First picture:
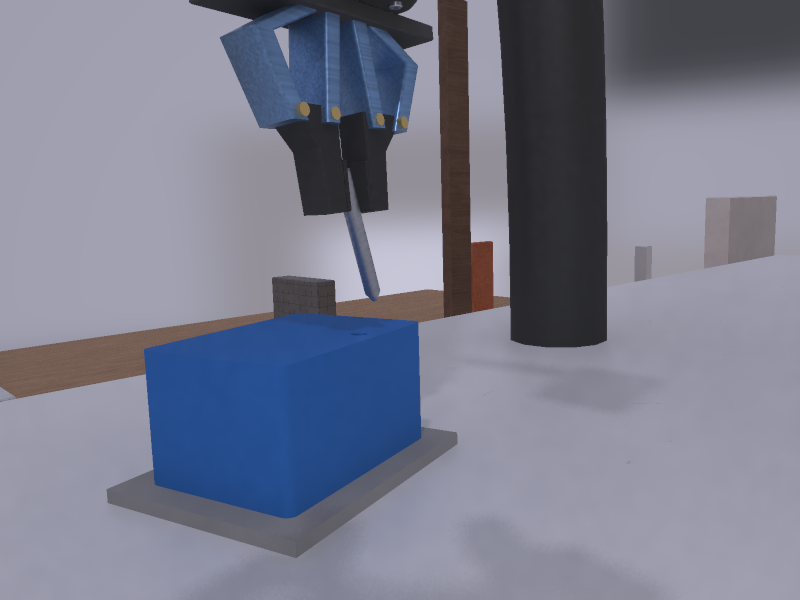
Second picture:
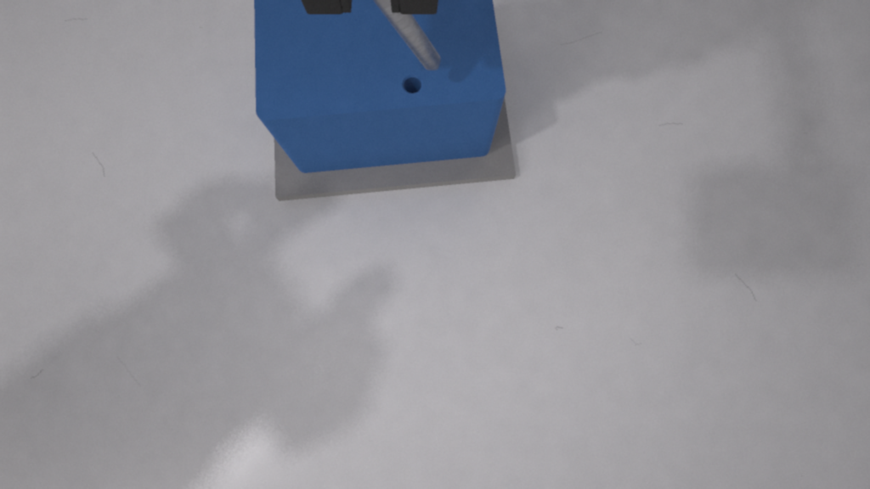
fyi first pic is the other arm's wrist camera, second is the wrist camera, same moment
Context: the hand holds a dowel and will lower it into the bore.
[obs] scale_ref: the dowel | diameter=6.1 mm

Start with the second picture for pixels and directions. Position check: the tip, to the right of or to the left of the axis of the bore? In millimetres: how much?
8 mm right
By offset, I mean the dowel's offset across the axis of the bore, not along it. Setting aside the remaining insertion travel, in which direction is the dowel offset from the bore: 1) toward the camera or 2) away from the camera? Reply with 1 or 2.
1
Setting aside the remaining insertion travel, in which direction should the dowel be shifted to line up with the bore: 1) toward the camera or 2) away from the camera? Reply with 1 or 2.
2
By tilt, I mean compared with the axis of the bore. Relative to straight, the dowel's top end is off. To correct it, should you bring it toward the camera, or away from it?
away
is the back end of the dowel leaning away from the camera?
no
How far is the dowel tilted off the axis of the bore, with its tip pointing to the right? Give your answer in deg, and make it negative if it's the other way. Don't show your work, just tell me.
+21.9
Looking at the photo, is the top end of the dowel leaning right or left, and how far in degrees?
Left, 21.9°
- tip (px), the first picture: (374, 299)
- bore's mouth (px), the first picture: (359, 333)
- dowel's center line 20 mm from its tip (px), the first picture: (362, 253)
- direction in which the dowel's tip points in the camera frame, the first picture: [0.20, 0.87, 0.45]
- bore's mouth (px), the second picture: (412, 84)
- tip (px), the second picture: (436, 67)
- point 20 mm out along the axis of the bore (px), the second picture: (409, 48)
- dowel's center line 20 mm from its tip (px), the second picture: (410, 31)
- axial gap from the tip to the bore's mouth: 12 mm
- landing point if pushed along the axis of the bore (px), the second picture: (436, 87)
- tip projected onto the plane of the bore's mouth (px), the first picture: (375, 330)
